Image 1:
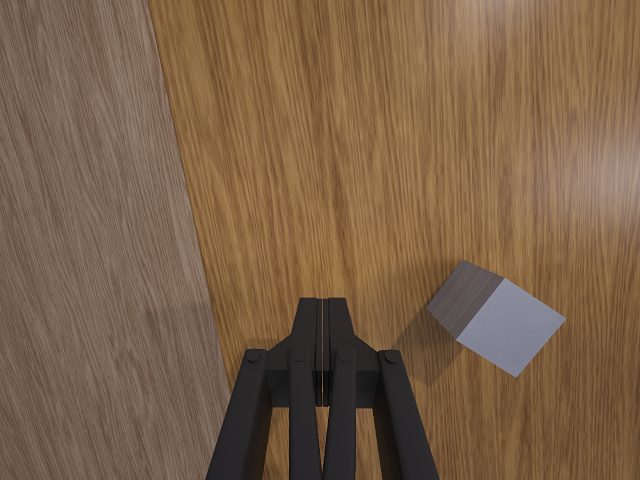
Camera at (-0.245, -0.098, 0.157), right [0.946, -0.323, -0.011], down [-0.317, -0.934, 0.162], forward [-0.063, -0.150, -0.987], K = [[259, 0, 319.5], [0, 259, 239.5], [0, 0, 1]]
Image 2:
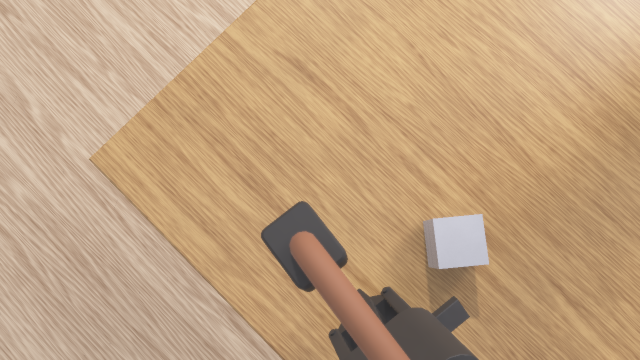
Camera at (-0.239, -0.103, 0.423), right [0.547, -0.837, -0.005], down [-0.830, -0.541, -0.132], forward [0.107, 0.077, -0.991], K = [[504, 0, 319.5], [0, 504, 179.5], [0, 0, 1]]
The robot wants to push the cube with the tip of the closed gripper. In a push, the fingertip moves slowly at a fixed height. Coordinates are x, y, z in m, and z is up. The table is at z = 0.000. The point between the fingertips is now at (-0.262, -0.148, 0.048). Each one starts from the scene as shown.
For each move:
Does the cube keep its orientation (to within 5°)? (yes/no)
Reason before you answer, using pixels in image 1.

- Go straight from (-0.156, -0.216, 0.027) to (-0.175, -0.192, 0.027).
Center of mass: (486, 312)
Path: (549, 352) to (504, 324)
The line of the push goes through the center of mass.
That leaves almost no lever to turn it.
Answer: yes

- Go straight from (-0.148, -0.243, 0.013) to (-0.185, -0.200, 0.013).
Center of mass: (486, 312)
Path: (549, 373) to (473, 328)
Looking along the push, its line passes 0.013 m left of the center of mass.
Pushing on the left turns it clockwise.
Answer: no

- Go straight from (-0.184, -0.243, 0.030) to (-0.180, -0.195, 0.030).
Center of mass: (486, 312)
Path: (511, 413) to (501, 334)
The line of the push goes through the center of mass.
That leaves almost no lever to turn it.
Answer: yes
